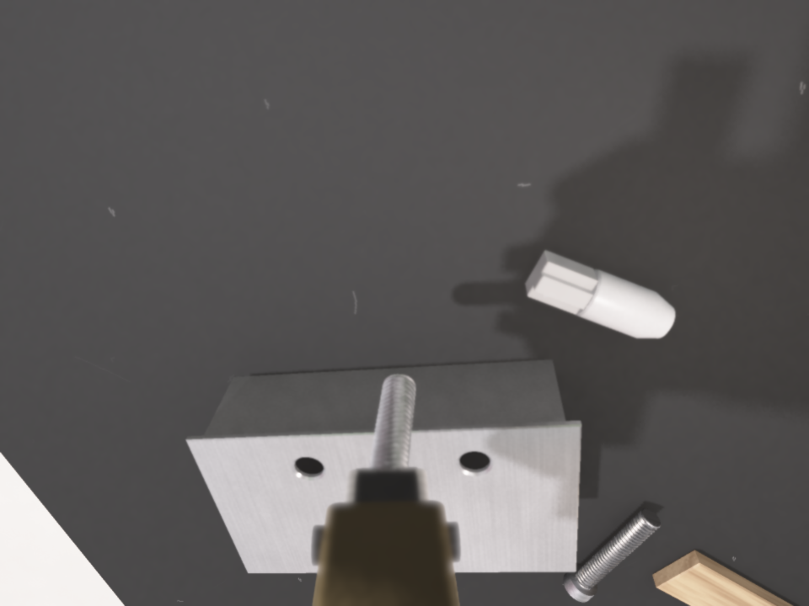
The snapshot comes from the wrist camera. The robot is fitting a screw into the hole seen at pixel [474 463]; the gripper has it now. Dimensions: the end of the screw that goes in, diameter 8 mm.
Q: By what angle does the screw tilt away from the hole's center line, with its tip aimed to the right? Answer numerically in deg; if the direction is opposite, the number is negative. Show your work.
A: Tip at [399, 385]
20 mm back along its center line: [391, 448]
If it were straight, that would be at [391, 448]
The difference has a component of 0.0 px to the left
At about 4.77 px/mm, that's 0.0 / 4.77 = 0.0 mm
Its tail end leans asin(0.0 / 20) = 0° that way
So: 0
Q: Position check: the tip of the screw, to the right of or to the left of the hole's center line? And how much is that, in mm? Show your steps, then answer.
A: Tip at [399, 385], hole at [474, 463]
Gap along the axis ≈ 9.3 mm
Pushed straight in, it lands at [402, 361]
Its miss has a component of 75.8 px to the left
Scale that way ≈ 3.75 px/mm
Offset = 75.8 / 3.75 = 20.2 mm
So: left, 20.2 mm
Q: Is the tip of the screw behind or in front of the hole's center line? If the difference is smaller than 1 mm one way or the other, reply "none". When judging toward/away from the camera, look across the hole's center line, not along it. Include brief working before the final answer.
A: Tip at [399, 385], hole at [474, 463]
Gap along the axis ≈ 9.3 mm
Pushed straight in, it lands at [402, 361]
Its miss has a component of 98.4 px toward the viewer
Scale that way ≈ 2.76 px/mm
Offset = 98.4 / 2.76 = 35.7 mm
So: in front
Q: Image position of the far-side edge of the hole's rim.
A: [473, 474]
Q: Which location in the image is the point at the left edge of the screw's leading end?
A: [383, 384]
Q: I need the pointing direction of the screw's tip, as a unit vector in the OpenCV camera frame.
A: [0.08, -0.54, 0.84]
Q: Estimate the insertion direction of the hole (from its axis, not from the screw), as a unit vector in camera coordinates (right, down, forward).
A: [0.08, -0.54, 0.84]
